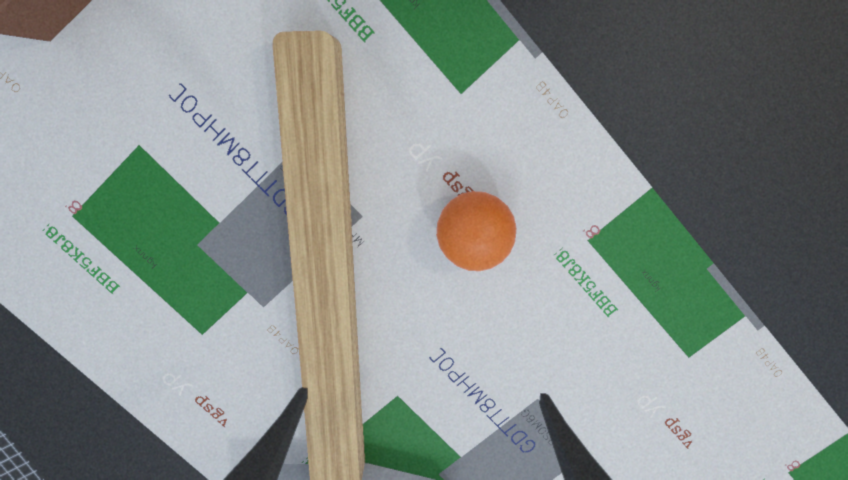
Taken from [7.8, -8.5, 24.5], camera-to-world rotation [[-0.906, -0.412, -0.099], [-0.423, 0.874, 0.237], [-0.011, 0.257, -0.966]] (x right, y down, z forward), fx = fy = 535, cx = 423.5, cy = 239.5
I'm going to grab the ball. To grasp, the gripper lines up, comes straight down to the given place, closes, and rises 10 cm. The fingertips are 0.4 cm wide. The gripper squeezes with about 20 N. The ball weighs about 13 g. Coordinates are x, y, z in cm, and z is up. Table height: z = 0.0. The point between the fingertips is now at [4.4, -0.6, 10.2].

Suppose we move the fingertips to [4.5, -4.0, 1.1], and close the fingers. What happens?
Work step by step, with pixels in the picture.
Open fingertips: [378, 223] and [532, 226]
Their height above the table: 1.1 cm
Way in: clear.
The fingers overlap it by 2.4 cm from their tips.
Width at the pads: 3.4 cm
Once gripped, the pads press on it head-on.
Weight: about 13 g
Center of mass: [476, 231], 0.1 cm horizontally from the middle of where it's gripped
The pads can hold that.
Answer: It's held firmly, and lifts cleanly.

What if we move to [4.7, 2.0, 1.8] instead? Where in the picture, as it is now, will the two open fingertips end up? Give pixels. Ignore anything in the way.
[320, 339] and [470, 343]

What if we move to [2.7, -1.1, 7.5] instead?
[375, 359] and [573, 364]
